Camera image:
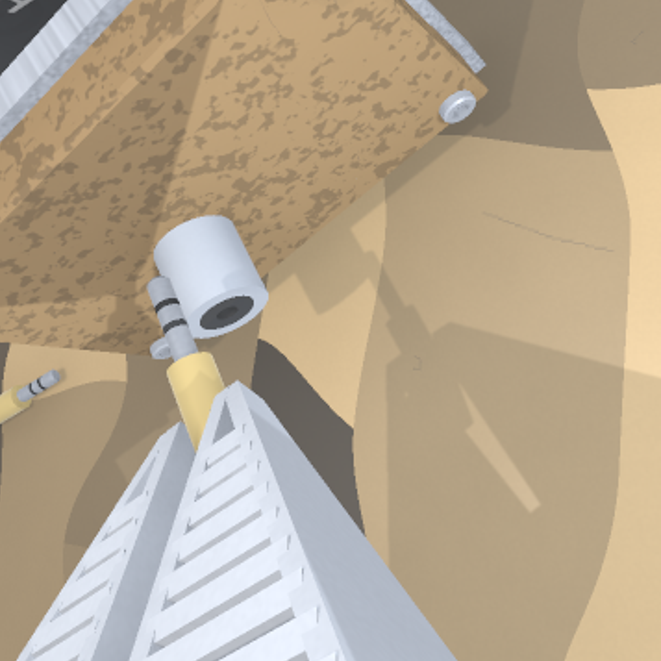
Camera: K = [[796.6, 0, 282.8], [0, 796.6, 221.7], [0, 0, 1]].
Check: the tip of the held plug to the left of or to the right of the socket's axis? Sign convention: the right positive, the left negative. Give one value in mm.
-7.8

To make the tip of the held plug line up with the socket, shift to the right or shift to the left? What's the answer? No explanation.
right

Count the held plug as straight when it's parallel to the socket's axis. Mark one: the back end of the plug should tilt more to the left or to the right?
right

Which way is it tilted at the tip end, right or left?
right

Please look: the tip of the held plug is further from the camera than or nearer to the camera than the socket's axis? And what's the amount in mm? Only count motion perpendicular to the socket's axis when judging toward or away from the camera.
nearer, 20.5 mm

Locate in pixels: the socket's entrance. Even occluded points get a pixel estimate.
[227, 312]

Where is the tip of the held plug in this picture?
[157, 280]

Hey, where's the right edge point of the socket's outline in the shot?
[237, 308]

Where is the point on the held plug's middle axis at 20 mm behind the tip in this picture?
[204, 404]

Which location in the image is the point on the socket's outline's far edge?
[228, 317]

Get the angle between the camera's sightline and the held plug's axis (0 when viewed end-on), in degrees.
61°

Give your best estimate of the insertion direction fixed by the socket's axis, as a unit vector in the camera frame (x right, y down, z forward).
[-0.42, -0.77, 0.48]

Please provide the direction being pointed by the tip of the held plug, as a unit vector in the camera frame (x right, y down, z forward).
[-0.39, -0.78, 0.49]

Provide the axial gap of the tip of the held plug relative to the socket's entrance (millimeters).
0.2 mm

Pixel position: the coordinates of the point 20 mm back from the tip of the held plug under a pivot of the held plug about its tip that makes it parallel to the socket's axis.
[209, 402]

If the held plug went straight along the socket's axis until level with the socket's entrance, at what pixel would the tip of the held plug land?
[156, 279]

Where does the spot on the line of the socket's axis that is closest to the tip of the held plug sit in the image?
[227, 313]

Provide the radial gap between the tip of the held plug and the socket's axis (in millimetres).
21.9 mm
